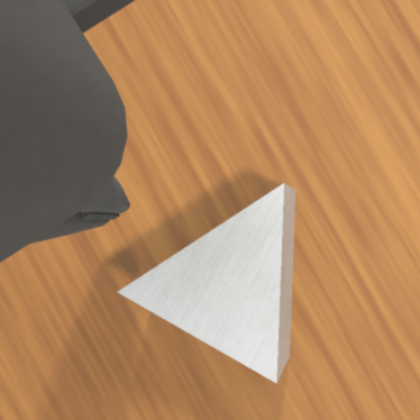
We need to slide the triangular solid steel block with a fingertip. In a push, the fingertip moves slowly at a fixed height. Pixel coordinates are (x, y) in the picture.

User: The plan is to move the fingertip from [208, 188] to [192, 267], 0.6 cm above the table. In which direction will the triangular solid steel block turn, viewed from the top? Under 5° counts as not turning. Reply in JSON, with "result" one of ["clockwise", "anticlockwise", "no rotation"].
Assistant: {"result": "anticlockwise"}
